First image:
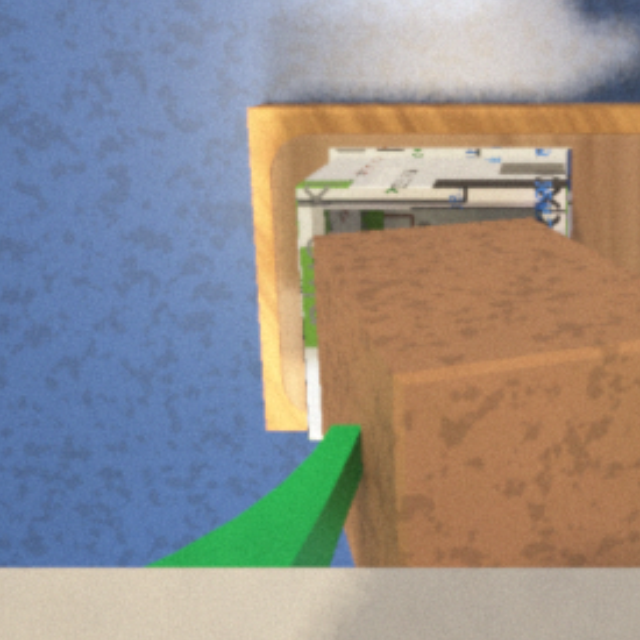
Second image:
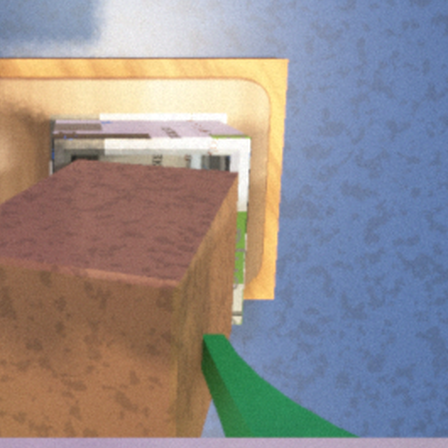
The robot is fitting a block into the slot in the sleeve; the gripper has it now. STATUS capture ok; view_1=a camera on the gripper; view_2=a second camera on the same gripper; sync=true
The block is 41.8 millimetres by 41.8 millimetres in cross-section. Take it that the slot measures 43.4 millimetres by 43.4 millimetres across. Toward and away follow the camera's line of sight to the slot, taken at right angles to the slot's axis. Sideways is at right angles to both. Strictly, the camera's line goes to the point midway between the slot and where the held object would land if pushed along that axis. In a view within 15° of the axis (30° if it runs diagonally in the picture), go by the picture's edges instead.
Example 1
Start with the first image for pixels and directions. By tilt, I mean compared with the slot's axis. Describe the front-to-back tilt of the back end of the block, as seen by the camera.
Leaning toward the camera
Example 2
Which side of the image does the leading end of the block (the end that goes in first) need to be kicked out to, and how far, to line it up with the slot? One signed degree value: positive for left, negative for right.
-19.2°
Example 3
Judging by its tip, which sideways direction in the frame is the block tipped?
Left
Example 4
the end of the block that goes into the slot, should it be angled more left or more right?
right
